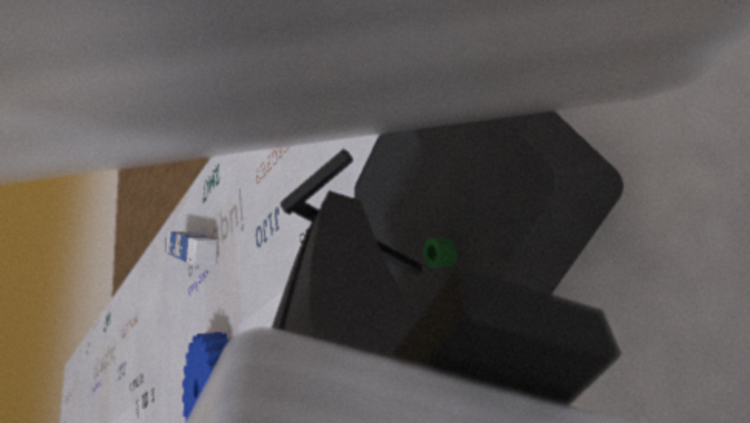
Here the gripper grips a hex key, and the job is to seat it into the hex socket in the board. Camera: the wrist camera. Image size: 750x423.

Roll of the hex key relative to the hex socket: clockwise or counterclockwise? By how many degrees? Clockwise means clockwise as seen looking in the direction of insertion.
Unclear from this view: somewhere between 14 degrees clockwise and 29 degrees counterclockwise. I'd look again from closer, or from another side.
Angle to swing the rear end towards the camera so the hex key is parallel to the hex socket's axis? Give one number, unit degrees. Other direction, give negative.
-19
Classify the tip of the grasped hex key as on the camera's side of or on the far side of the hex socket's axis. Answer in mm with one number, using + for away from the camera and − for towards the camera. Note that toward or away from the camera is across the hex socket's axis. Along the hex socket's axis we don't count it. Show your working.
Leading end at (417, 269), hex socket at (431, 252)
Gap along the axis ≈ 2.7 mm
Pushed straight in, it lands at (425, 268)
Its miss has a component of 7.3 px away from the camera
Scale that way ≈ 2.27 px/mm
Offset = 7.3 / 2.27 = 3.2 mm
Answer: +3.2
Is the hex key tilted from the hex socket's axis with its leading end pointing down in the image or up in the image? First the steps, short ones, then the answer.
Leading end at (417, 269)
50 mm back along its center line: (289, 201)
If it were straight, that would be at (240, 274)
The difference has a component of 69.7 px up in the image
At about 4.7 px/mm, that's 69.7 / 4.7 = 14.8 mm
Its rear end leans asin(14.8 / 50) = 17° that way, so its leading end points down in the image
Answer: Down
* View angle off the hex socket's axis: 52 degrees
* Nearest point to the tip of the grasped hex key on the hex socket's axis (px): (423, 252)
